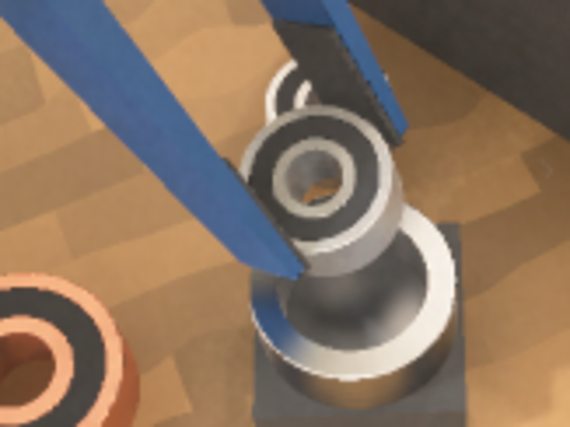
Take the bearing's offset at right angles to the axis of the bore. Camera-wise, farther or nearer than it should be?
Farther
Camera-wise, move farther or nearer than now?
Nearer
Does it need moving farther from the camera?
No.
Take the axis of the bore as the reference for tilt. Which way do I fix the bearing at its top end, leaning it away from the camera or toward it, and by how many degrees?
Away from the camera, 7°
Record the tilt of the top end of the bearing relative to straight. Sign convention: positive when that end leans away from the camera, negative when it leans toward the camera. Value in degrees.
-7°
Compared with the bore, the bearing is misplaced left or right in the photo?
Left
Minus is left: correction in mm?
1.5 mm
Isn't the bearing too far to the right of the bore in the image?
No
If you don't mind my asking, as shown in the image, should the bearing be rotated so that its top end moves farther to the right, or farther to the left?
Its top end should move 8° farther to the right.
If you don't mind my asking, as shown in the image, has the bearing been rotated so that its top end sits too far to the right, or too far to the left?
Its top end sits 8° too far to the left.
